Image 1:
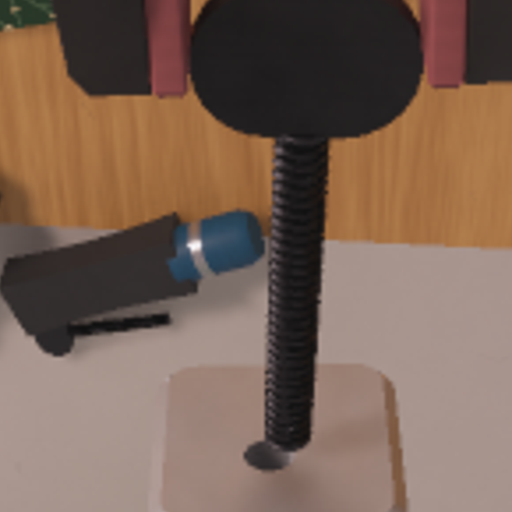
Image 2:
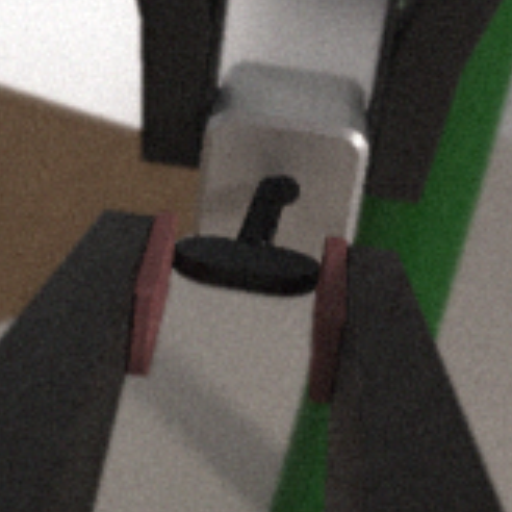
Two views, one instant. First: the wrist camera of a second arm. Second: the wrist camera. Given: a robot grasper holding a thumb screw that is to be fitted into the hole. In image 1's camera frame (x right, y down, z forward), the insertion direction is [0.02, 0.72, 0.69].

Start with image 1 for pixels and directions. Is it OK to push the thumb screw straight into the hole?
Not yet. Tilt the thumb screw's rear end 2.3° to the left and 7.4° away from the viewer, pivoting on its tip. Shift the thumb screw 1.5 mm to the left and 0.6 mm away from the viewer. Then slide it straight in.
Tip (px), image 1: [287, 436]
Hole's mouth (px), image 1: [269, 455]
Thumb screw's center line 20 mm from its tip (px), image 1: [297, 238]
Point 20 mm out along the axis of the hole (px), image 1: [264, 242]
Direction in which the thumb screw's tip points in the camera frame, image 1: [-0.02, 0.63, 0.78]
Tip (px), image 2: [271, 190]
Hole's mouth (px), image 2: [284, 190]
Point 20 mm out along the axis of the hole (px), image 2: [275, 251]
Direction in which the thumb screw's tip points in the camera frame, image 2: [0.09, -0.32, 0.94]
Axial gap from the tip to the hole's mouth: 2.4 mm
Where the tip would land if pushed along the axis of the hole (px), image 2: [272, 184]
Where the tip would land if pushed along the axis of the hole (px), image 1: [287, 459]
